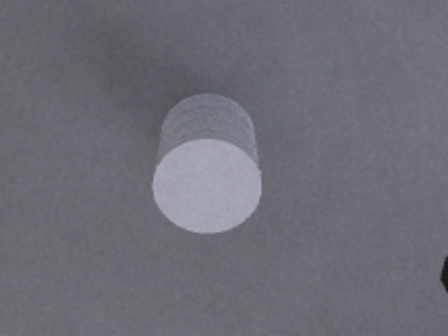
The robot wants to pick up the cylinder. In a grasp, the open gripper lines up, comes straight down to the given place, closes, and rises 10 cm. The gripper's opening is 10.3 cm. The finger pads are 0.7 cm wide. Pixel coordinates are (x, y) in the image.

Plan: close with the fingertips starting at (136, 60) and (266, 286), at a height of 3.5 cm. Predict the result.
It's held firmly, and lifts cleanly.
